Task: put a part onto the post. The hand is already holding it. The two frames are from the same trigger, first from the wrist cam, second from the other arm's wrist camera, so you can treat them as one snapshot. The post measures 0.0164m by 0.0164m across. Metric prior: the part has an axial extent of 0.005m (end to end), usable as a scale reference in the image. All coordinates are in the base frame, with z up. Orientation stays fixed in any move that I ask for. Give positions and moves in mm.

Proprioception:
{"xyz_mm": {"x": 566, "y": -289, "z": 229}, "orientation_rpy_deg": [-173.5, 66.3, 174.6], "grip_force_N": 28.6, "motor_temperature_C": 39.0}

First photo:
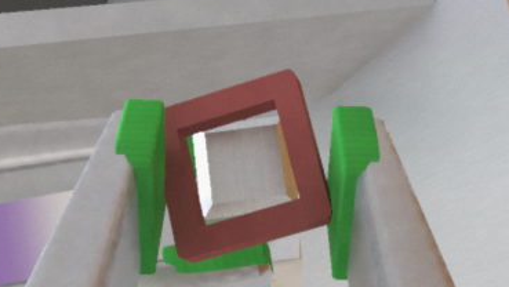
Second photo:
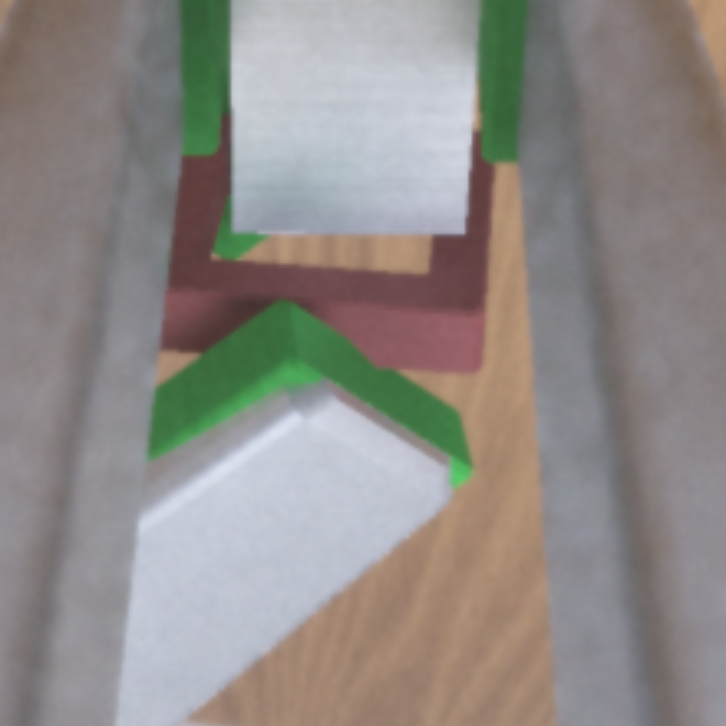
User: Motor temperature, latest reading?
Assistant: 39.0 C
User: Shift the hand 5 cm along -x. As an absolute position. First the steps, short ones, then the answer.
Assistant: Now at {"x": 566, "y": -289, "z": 229}
Move by {"x": -50, "y": 0, "z": 0}
x: 566 - 50 = 516
y: -289 + 0 = -289
z: 229 + 0 = 229
Answer: {"x": 516, "y": -289, "z": 229}
